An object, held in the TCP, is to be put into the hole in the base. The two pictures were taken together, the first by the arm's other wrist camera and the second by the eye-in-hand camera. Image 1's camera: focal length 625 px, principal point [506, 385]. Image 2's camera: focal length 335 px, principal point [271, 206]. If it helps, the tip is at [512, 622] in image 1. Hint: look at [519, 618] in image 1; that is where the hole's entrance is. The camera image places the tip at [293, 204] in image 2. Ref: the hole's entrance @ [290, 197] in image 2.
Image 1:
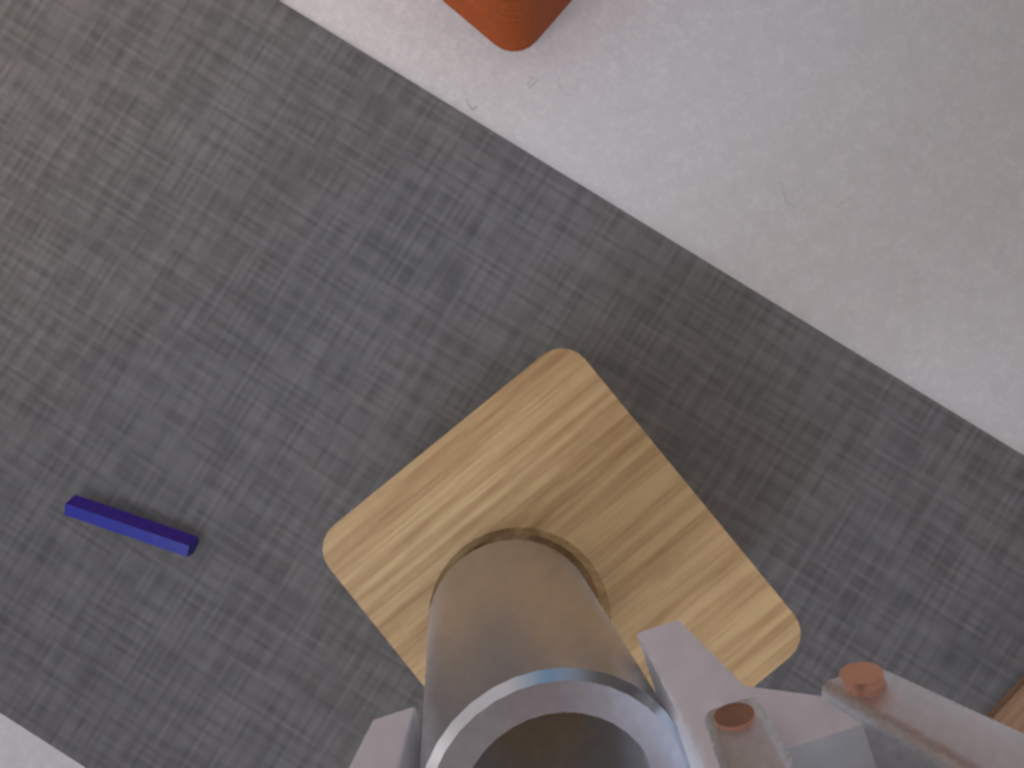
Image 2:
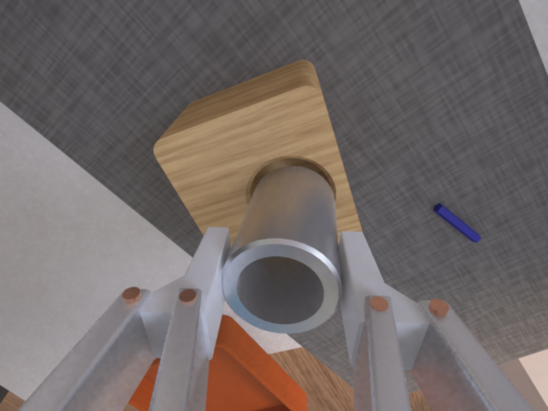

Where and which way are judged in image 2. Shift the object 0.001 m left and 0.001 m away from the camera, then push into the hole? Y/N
No. That move goes the wrong way. Swing the object's back end 4° right and 6° away from the camera, pivoting on its tip. Shift the object 0.001 m left and 0.001 m toward the camera. Then push it straight in.
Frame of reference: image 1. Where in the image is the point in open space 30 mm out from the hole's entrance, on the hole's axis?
[521, 674]
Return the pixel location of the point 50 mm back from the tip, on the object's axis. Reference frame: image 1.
[548, 762]
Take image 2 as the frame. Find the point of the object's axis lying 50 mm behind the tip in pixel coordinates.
[282, 271]
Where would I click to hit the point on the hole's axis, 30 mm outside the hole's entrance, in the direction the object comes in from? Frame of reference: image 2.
[290, 236]
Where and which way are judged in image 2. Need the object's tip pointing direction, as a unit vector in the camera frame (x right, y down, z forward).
[0.13, -0.46, 0.88]
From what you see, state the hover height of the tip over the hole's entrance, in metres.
0.005 m
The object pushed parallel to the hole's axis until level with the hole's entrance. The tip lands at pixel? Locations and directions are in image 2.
[293, 199]
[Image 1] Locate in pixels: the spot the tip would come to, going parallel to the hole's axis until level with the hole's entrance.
[512, 615]
